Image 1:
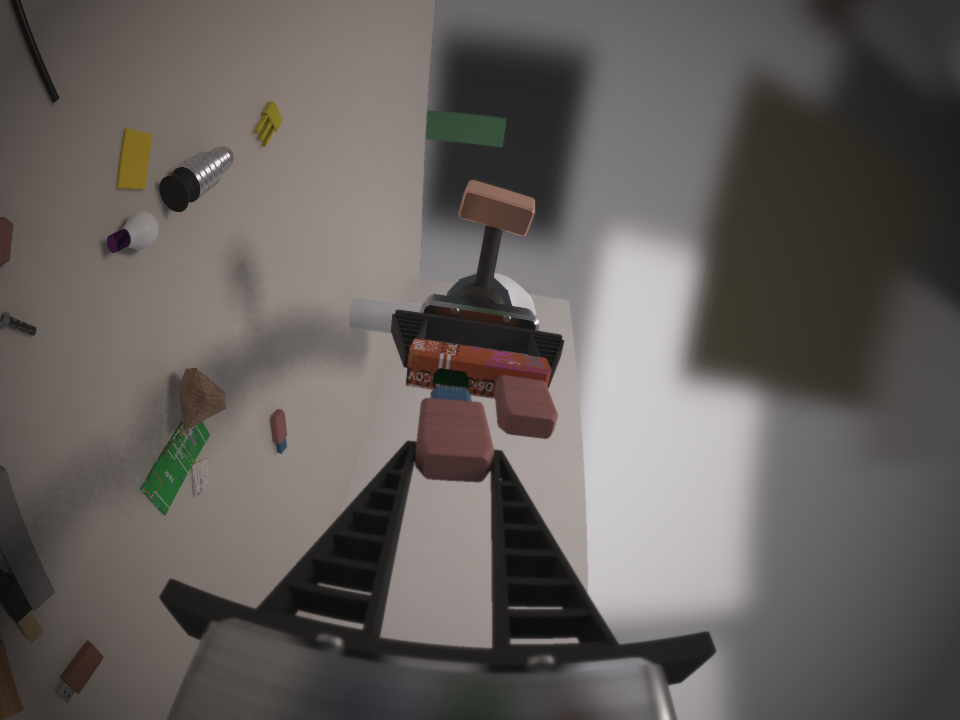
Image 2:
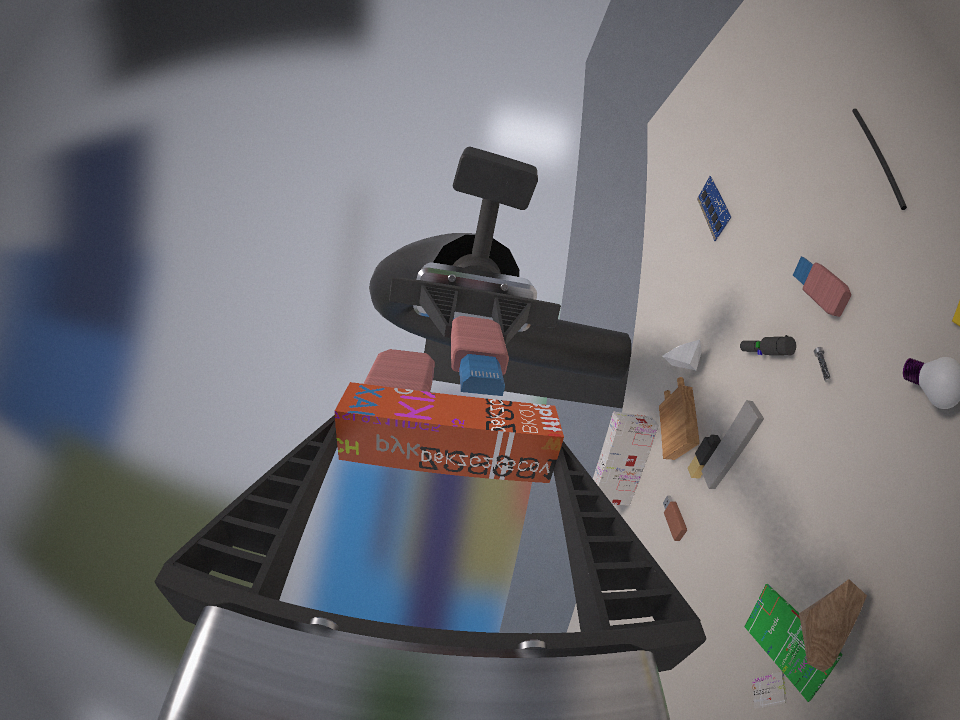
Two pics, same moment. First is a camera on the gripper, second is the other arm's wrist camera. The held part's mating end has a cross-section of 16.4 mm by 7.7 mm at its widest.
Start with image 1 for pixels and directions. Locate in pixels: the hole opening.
(451, 378)

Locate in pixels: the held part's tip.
(450, 394)

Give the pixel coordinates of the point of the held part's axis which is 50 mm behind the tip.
(454, 460)

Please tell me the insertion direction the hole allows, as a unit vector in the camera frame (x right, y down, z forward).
[0.00, -0.33, 0.94]

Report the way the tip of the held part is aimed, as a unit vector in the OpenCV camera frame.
[-0.09, -0.31, 0.95]

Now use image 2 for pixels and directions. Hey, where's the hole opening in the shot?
(486, 422)

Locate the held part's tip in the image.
(483, 386)

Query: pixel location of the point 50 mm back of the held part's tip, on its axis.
(475, 329)

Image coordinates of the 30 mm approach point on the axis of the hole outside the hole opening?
(485, 378)

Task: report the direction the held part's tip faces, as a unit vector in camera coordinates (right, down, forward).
[0.07, 0.49, -0.87]

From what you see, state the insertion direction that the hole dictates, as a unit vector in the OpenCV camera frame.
[0.00, 0.45, -0.89]

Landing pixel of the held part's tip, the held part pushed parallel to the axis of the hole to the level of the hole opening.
(484, 418)

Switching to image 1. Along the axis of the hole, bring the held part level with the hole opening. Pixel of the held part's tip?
(453, 375)

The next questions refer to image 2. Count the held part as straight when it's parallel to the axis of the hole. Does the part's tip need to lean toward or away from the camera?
It needs to lean toward the camera.

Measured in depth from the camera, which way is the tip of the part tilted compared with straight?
Away from the camera

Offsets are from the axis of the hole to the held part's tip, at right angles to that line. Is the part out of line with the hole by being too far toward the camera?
Yes

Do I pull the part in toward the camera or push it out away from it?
Push it out away from the camera, 1.5 mm.

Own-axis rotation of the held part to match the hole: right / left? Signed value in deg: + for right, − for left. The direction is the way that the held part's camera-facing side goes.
-2

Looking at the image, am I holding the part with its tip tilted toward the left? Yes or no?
No

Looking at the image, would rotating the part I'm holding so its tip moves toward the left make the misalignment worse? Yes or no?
No
